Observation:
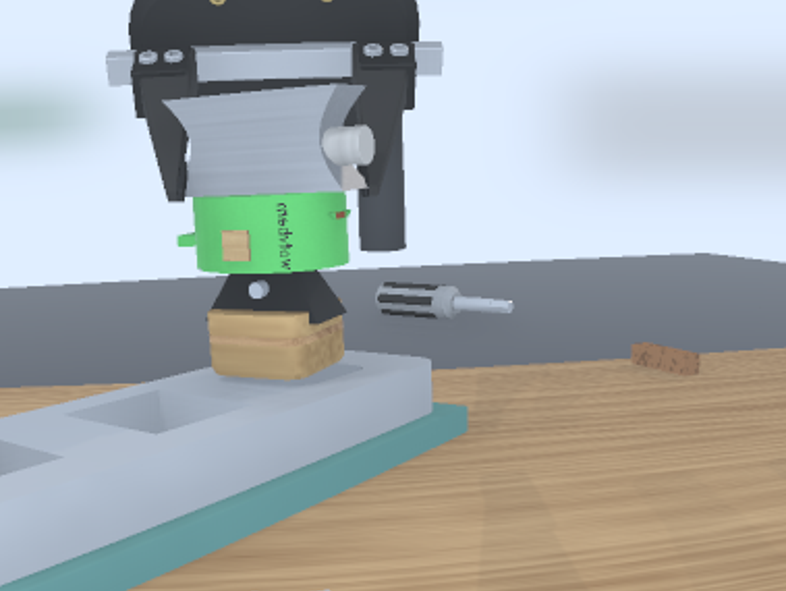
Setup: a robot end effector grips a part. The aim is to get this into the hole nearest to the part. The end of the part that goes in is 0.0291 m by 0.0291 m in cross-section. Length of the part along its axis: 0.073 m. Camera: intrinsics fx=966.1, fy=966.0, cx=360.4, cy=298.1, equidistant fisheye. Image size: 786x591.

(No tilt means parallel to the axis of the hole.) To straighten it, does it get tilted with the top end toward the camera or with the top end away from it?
Top away
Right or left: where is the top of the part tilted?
left
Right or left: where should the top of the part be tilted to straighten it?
right
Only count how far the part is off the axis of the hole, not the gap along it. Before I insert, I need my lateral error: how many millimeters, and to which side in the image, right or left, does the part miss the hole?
4.2 mm, left
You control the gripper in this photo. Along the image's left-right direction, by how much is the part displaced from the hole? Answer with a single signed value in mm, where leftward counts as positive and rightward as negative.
+4.2 mm
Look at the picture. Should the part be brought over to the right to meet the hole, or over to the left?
right
